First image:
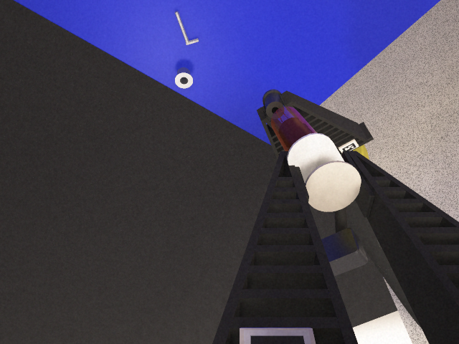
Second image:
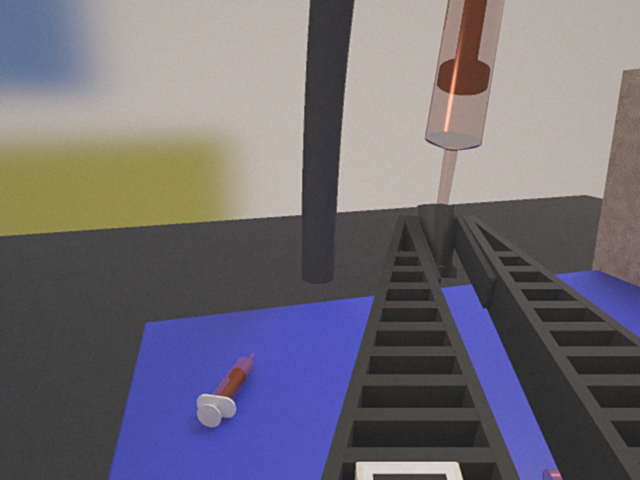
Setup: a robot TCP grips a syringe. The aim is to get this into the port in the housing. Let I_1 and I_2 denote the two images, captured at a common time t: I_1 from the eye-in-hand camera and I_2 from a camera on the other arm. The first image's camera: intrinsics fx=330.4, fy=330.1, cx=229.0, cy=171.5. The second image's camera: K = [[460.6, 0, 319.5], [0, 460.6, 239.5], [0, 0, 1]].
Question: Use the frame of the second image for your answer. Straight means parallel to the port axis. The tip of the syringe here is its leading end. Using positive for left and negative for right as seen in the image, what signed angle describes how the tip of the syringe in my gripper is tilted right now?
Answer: 7°
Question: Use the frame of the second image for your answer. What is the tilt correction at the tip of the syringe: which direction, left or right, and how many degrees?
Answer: Right, 7°
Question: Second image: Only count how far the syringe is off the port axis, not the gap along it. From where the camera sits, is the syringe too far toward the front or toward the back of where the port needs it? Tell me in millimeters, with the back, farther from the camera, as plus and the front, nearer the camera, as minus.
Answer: -1 mm
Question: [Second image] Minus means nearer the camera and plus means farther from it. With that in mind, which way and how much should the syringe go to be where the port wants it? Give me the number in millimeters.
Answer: +1 mm
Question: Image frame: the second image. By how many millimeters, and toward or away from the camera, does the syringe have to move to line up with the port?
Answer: 1 mm away from the camera.
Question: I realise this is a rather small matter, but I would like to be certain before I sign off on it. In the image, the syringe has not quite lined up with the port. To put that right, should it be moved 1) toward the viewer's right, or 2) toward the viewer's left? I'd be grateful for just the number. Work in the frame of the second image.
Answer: 2
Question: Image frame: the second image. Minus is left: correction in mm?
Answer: -2 mm
